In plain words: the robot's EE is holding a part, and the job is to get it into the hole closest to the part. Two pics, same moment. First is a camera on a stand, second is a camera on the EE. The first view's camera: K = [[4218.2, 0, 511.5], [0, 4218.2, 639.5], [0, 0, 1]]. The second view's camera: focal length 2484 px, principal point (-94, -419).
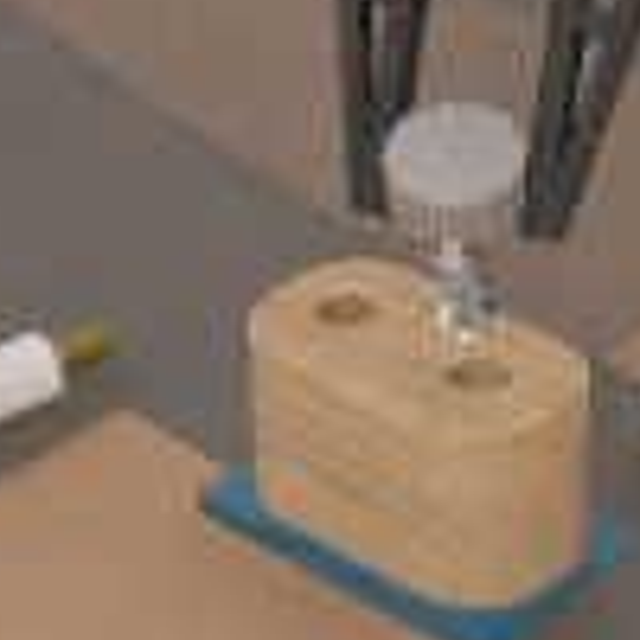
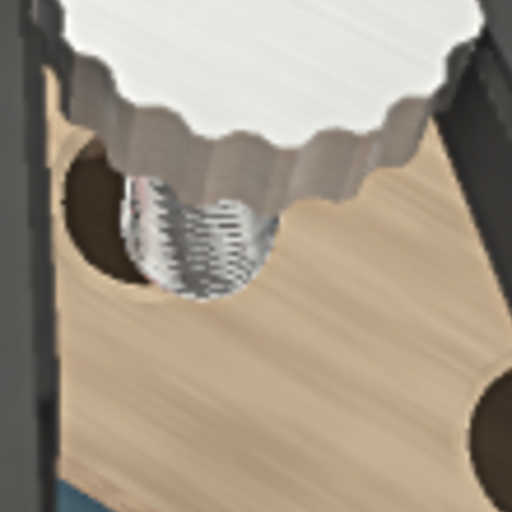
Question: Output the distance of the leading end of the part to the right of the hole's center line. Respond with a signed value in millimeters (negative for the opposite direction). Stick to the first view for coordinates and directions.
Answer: -1.6
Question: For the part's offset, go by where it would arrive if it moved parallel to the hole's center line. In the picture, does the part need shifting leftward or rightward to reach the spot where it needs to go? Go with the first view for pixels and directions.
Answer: It needs shifting rightward.
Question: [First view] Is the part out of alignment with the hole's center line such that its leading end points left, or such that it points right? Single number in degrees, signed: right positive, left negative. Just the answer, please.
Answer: 2
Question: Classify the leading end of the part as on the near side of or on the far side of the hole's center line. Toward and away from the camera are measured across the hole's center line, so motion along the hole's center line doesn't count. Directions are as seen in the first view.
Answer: Far side
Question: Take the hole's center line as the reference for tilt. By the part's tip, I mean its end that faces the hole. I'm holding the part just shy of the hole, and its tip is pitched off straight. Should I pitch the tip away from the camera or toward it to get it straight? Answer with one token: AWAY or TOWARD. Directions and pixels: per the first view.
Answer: TOWARD
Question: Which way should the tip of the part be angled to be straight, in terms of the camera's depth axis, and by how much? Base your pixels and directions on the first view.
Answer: Toward the camera, 17°
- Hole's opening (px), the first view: (477, 370)
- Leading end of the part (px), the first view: (465, 317)
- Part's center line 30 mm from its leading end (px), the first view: (455, 167)
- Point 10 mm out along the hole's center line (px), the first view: (477, 308)
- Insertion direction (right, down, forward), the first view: [-0.01, 0.81, 0.59]
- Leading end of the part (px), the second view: (197, 230)
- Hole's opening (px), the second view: (142, 201)
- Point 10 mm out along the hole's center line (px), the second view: (161, 183)
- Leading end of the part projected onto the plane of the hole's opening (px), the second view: (182, 240)
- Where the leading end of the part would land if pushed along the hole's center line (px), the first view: (465, 360)
